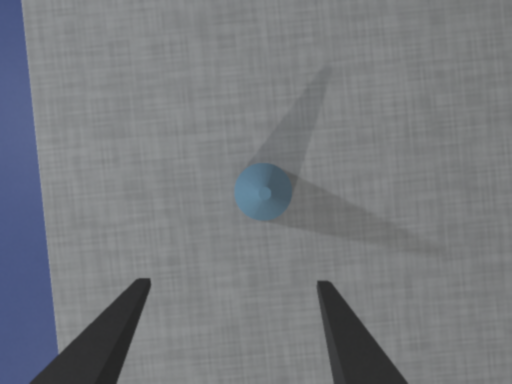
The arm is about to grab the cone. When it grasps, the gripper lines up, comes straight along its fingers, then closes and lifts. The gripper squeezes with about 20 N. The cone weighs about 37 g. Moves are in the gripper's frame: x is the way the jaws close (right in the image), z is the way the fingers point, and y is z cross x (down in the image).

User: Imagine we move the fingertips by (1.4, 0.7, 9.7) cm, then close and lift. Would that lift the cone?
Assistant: Yes
